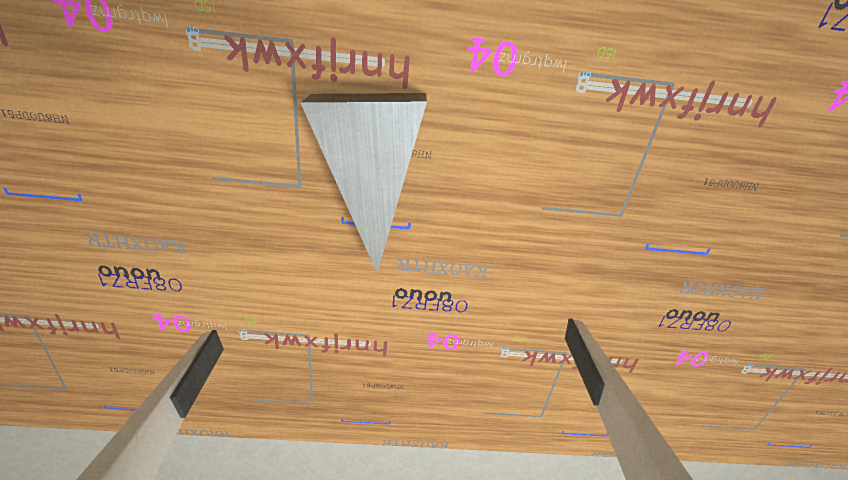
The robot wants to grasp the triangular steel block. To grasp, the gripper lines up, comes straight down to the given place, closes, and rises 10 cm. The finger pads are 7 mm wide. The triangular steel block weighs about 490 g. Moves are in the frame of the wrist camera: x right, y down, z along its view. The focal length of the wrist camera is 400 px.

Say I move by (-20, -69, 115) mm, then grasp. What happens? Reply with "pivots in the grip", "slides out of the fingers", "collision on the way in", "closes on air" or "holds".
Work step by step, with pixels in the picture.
Open fingertips: (290, 164) and (457, 158)
Their height above the table: 3 mm
Way in: clear.
The fingers overlap it by 18 mm from their tips.
Width at the pads: 39 mm
Once gripped, the pads press on it about 15° from head-on.
Weight: about 490 g
Center of mass: (371, 161), 3 mm horizontally from the middle of where it's gripped
The pads can hold that.
Answer: holds
